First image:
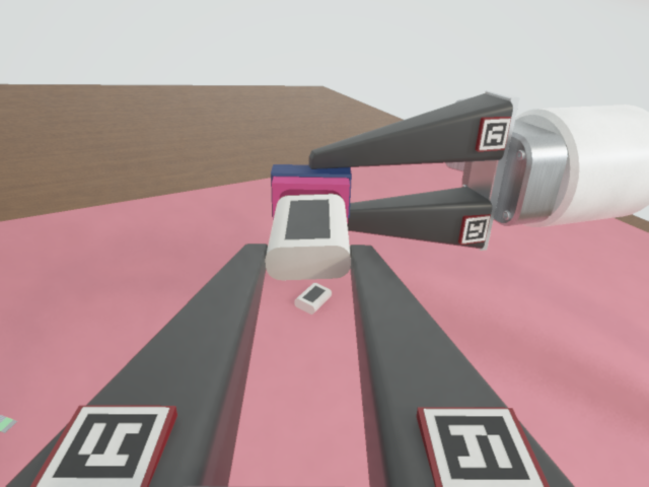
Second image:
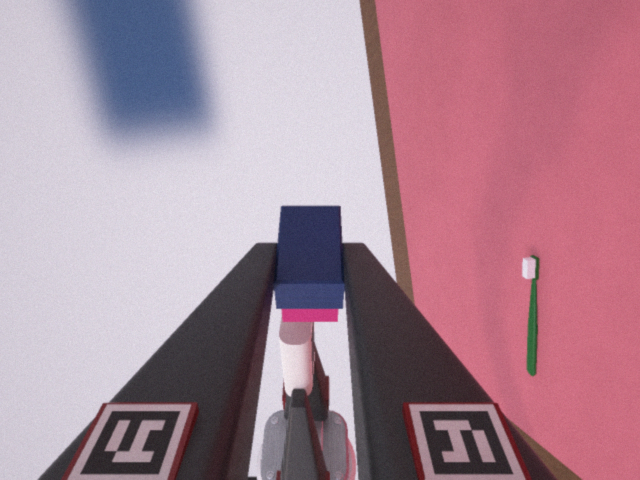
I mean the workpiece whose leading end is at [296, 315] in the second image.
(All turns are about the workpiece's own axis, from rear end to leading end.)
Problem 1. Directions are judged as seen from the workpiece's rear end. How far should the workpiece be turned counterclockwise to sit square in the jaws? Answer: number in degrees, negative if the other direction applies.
-3

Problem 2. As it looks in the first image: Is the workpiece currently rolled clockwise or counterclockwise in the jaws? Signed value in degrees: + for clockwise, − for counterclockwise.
-3

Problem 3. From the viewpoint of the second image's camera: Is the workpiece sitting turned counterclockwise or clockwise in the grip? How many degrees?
Clockwise, 3°
